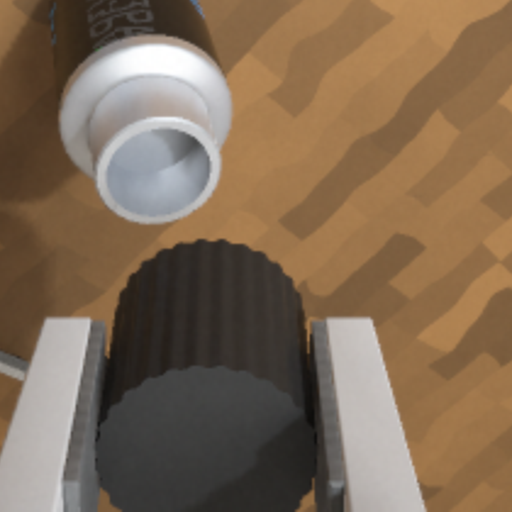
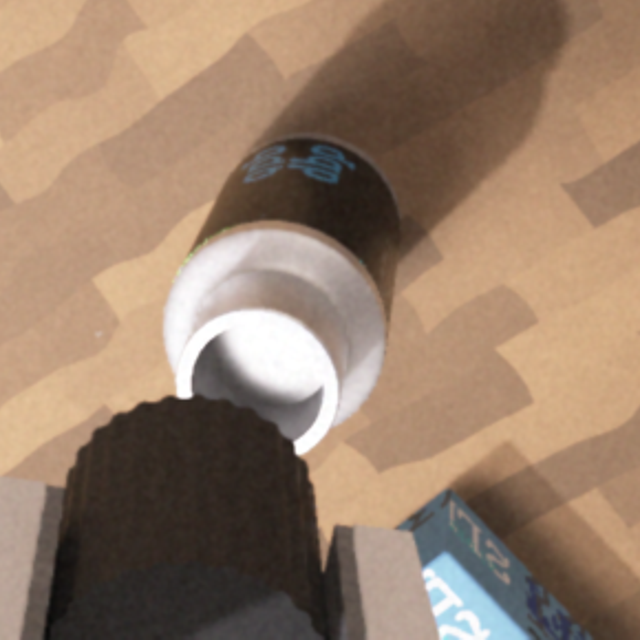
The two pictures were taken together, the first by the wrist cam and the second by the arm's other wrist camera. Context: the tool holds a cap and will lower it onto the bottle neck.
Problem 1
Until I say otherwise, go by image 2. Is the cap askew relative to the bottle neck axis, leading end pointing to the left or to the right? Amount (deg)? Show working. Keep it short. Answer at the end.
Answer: Leading end at (189, 503)
20 mm back along its center line: (185, 630)
If it were straight, that would be at (152, 607)
The difference has a component of 38.9 px to the right
At about 10.0 px/mm, that's 38.9 / 10.0 = 3.9 mm
Its back end leans asin(3.9 / 20) = 11° that way, so its leading end points to the left
So: 11 degrees left
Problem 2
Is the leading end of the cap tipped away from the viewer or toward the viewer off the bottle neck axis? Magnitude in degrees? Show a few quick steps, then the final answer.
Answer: If it were straight, the cap would be seen about 32° from end-on
It's seen about 37° from end-on
Its back end leans 37 - 32 = 5° away from the viewer, so its leading end points toward the viewer
So: 5 degrees toward
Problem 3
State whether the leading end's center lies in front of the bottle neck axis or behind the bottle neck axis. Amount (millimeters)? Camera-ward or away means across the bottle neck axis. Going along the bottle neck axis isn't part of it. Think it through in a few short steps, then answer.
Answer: Image 2: leading end at (189, 503), bottle neck at (256, 387)
Image 1: leading end at (210, 320), bottle neck at (158, 173)
Let g be the gap along the axis, d the offset away from image 2's camera, and s the offset to the right in image 2
s ≈ -3.4 mm
In image 2 it looks 14.5 mm out along the axis: 0.45 g + 0.89 d + 0.02 s = 14.5
In image 1 it looks 23.0 mm out along the axis: 0.59 g - 0.77 d - 0.22 s = 23.0
Solving: g = 35.6 mm, d = -1.6 mm
So: 1.6 mm in front
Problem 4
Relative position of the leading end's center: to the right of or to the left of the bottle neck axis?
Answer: Left
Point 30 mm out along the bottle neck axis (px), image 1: (183, 288)
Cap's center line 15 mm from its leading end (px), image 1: (208, 391)
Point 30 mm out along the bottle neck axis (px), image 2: (221, 501)
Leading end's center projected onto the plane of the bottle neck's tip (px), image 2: (236, 368)
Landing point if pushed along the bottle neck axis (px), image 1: (176, 180)
